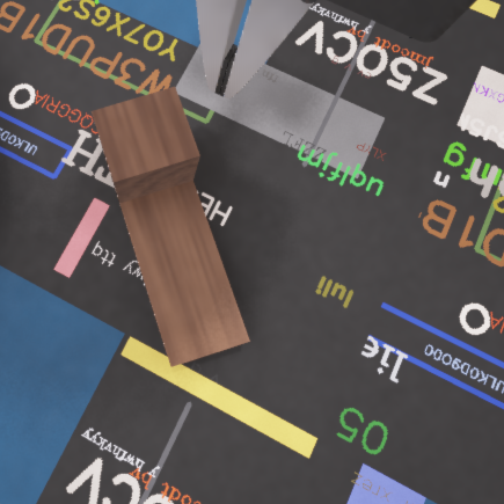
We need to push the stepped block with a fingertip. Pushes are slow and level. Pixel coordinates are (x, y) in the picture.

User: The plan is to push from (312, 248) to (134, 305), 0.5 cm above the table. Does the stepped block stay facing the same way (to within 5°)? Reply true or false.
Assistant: false

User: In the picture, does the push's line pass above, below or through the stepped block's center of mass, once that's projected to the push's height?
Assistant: Below it

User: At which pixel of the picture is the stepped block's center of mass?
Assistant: (161, 204)
